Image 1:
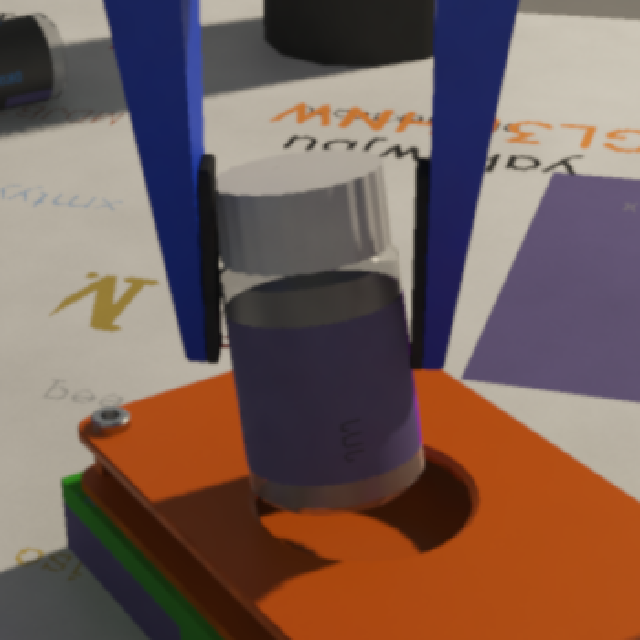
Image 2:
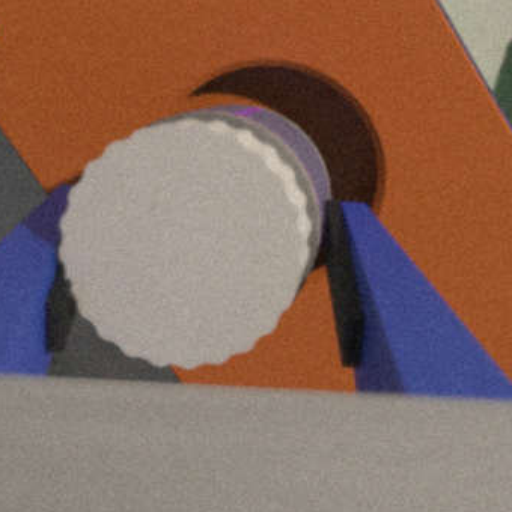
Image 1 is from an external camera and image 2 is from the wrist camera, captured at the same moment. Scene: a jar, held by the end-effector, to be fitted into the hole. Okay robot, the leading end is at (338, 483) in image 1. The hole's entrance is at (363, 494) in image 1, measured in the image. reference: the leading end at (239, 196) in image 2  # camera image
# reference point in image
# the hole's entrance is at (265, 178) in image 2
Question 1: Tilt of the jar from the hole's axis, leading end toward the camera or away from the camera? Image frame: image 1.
Toward

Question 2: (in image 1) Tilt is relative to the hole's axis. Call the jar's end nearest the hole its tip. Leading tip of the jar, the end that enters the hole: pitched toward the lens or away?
Toward the lens

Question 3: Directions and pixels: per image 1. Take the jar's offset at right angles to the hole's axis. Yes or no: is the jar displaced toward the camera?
Yes

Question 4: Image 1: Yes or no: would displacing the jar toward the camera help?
No

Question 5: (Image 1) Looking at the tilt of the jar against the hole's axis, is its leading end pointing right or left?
Right

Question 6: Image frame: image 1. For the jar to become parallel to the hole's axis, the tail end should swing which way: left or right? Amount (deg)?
Right, 7°

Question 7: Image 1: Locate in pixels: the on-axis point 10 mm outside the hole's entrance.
(363, 439)

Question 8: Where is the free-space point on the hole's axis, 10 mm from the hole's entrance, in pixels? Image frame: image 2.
(266, 196)

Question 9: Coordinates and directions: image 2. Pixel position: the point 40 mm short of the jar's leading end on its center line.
(195, 234)

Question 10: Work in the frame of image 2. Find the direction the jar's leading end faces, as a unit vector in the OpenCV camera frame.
[0.10, -0.12, 0.99]

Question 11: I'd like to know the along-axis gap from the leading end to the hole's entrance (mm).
3.3 mm

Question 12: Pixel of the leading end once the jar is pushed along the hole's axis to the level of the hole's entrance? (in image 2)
(239, 190)

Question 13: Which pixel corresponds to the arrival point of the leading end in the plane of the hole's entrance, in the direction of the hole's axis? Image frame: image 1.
(338, 500)

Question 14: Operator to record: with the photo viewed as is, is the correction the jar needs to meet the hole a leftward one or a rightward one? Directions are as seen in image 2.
Rightward

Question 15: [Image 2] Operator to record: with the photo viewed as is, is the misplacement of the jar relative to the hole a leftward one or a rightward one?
Leftward
